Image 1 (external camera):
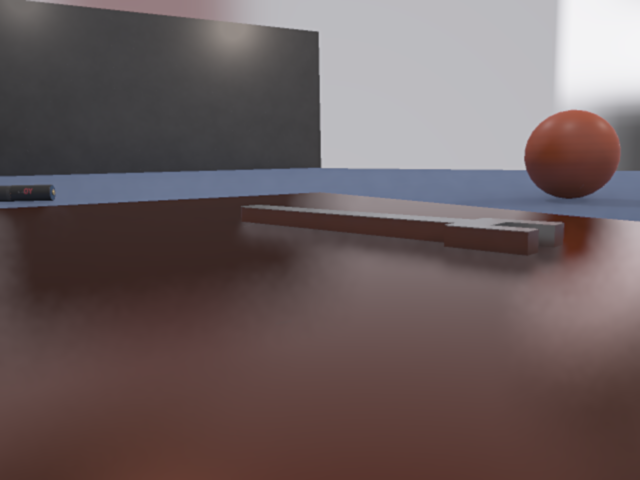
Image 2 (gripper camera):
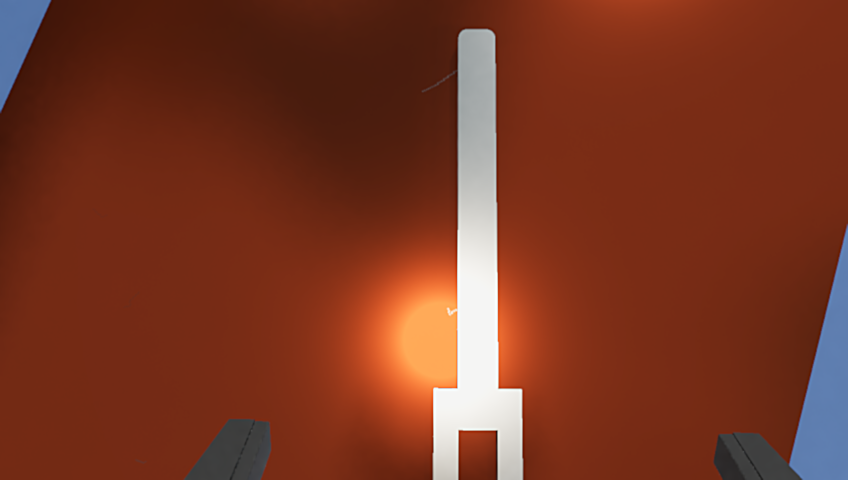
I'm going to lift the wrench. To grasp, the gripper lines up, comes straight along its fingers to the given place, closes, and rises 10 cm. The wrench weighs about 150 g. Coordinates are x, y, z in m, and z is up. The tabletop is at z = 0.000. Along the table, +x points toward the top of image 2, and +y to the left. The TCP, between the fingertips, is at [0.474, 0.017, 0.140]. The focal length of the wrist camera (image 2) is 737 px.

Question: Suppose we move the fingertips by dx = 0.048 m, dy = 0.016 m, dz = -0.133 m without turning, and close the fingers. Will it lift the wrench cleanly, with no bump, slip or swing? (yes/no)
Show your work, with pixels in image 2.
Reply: Open fingertips: [312, 258] and [514, 263]
Their height above the table: 0.007 m
Way in: clear.
The fingers overlap it by 0.003 m from their tips.
Width at the pads: 0.013 m
Once gripped, the pads press on it head-on.
Weight: about 150 g
Center of mass: [476, 267]
The pads can hold that.
Answer: yes

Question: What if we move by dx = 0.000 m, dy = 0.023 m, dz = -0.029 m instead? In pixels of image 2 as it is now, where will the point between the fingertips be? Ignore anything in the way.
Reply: [365, 426]

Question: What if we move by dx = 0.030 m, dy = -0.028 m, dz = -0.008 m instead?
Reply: [643, 258]
